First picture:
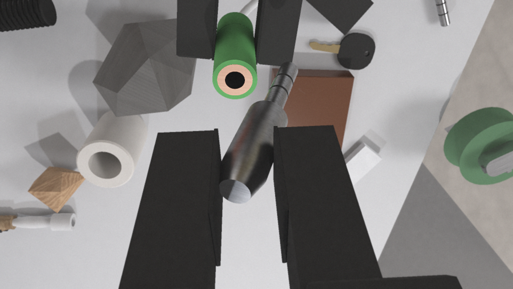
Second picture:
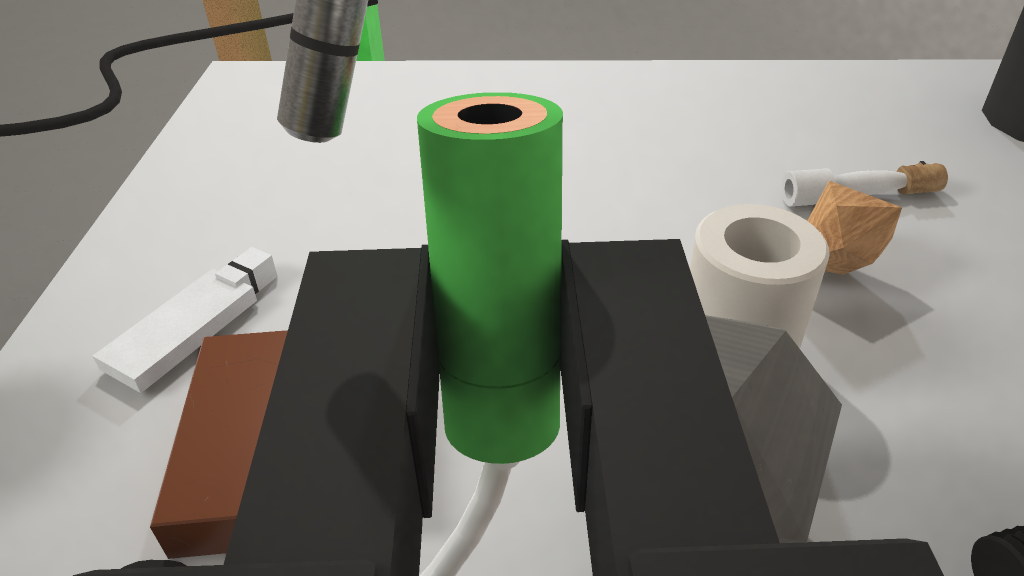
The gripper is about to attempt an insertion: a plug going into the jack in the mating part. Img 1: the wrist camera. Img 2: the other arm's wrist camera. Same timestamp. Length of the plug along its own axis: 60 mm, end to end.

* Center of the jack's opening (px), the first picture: x=234, y=80
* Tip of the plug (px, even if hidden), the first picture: x=289, y=68
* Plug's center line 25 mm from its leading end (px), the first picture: x=271, y=108
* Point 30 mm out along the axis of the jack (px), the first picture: x=234, y=132
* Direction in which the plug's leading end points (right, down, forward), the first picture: [0.27, -0.61, 0.74]
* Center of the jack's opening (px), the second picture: x=489, y=114
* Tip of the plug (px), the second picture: x=308, y=133
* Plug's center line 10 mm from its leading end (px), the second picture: x=326, y=34
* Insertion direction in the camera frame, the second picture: [0.02, 0.86, 0.51]
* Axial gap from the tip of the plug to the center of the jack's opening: 0.8 mm
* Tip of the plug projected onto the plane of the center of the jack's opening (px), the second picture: x=309, y=141
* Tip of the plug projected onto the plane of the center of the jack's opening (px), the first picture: x=289, y=67
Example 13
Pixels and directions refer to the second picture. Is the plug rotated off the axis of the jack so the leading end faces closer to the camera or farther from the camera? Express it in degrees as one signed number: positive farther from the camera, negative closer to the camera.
0
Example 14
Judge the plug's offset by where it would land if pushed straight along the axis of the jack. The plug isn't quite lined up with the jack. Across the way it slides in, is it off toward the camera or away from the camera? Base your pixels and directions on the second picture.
toward
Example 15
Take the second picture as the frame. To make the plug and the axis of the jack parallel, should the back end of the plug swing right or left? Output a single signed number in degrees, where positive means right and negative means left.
-18
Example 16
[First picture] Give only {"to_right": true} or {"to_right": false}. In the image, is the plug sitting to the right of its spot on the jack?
{"to_right": true}
